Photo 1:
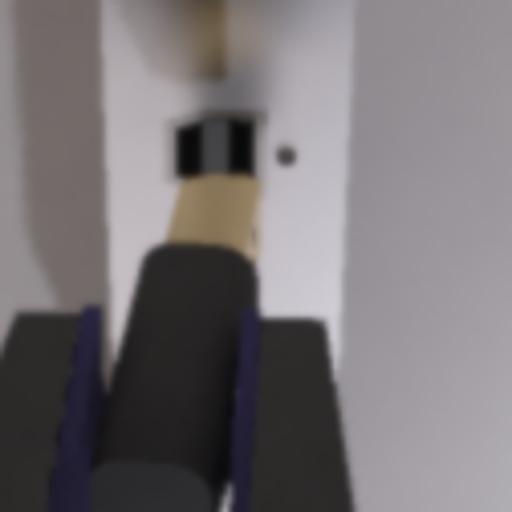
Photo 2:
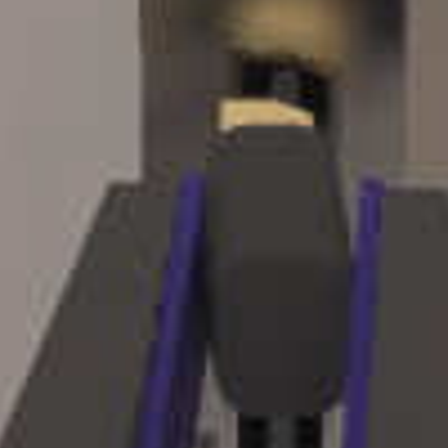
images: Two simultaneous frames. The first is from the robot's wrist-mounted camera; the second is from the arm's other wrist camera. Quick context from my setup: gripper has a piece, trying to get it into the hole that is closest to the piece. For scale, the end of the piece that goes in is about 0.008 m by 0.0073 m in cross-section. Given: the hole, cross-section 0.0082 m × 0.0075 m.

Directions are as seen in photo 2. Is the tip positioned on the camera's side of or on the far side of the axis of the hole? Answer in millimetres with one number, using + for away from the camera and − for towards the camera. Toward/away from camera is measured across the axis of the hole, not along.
0
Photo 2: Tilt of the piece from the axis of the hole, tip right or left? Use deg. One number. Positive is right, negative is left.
-6
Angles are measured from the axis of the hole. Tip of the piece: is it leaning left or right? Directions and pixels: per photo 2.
Left.
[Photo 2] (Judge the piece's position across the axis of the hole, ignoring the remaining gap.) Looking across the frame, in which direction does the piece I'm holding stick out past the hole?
To the left.
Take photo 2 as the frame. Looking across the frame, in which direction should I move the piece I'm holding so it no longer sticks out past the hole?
To the right.
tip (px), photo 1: x=221, y=208
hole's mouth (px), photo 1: x=215, y=153
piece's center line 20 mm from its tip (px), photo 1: x=186, y=359
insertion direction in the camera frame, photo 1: [0.01, -0.67, 0.75]
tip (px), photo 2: x=266, y=146
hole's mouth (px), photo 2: x=284, y=107
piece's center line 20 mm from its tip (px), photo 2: x=275, y=238
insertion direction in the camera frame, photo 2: [0.00, -0.37, 0.93]
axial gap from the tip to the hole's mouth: 8 mm
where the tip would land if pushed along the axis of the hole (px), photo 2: x=272, y=111
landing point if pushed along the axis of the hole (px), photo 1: x=225, y=150
